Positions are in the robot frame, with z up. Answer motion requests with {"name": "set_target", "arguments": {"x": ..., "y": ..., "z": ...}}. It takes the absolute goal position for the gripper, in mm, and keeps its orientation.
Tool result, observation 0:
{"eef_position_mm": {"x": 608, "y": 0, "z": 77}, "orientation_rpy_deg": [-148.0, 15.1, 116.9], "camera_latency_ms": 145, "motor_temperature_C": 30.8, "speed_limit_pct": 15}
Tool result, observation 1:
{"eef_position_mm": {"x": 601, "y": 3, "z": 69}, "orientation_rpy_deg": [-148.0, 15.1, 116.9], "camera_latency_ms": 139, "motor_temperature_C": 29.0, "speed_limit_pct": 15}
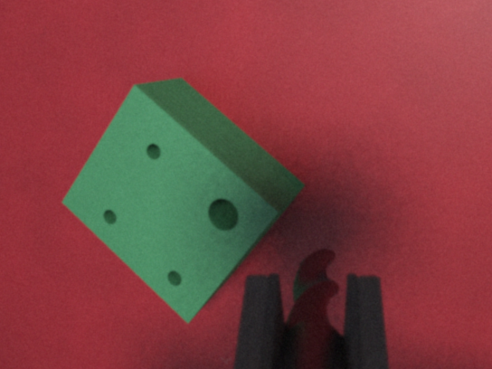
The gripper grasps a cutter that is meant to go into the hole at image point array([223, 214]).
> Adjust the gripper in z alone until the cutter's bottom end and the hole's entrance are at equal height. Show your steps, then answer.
Now at {"x": 601, "y": 3, "z": 69}
Move by {"x": 0, "y": 0, "z": -13}
x: 601 + 0 = 601
y: 3 + 0 = 3
z: 69 - 13 = 56
=> {"name": "set_target", "arguments": {"x": 601, "y": 3, "z": 56}}
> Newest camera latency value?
139 ms
